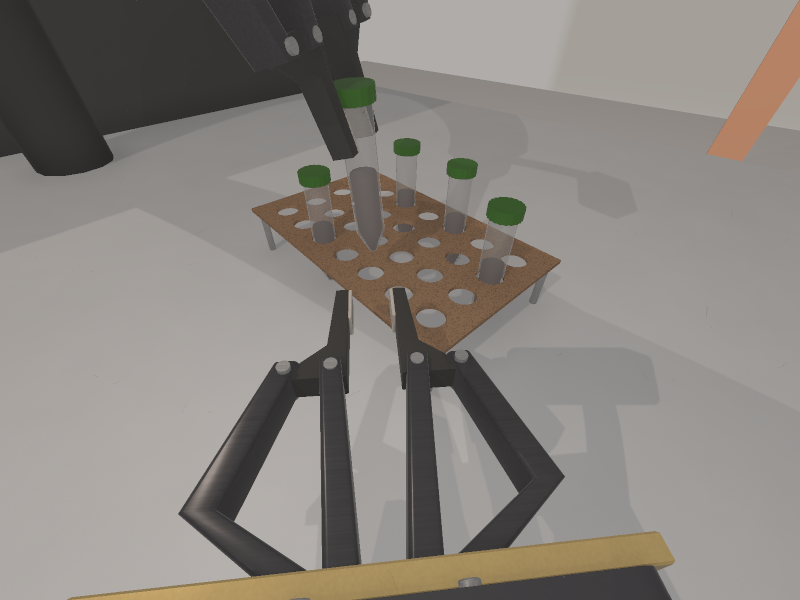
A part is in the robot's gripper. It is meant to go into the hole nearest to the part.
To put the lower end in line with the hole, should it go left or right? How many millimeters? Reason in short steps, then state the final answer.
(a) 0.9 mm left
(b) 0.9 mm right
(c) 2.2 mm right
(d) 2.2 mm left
Lower end at (373, 249), hole at (370, 271)
Gap along the axis ≈ 16.0 mm
Pushed straight in, it lands at (374, 272)
Its miss has a component of 3.8 px right
Scale that way ≈ 1.71 px/mm
Offset = 3.8 / 1.71 = 2.2 mm
=> d
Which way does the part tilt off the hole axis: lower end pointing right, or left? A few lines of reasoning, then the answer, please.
Lower end at (373, 249)
50 mm back along its center line: (361, 160)
If it were straight, that would be at (368, 158)
The difference has a component of 7.2 px left
At about 2.22 px/mm, that's 7.2 / 2.22 = 3.2 mm
Its upper end leans asin(3.2 / 50) = 4° that way, so its lower end points right
=> right
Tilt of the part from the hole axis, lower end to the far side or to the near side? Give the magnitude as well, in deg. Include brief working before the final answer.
Lower end at (373, 249)
50 mm back along its center line: (361, 160)
If it were straight, that would be at (368, 158)
The difference has a component of 1.8 px to the near side
At about 0.83 px/mm, that's 1.8 / 0.83 = 2.2 mm
Its upper end leans asin(2.2 / 50) = 3° that way, so its lower end points to the far side
=> far side, 3 degrees
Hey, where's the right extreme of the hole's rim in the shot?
(384, 270)
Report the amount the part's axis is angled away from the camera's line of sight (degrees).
53 degrees
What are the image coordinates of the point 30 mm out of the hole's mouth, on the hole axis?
(367, 226)
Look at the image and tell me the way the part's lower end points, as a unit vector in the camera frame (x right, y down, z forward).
[0.05, 0.70, 0.71]
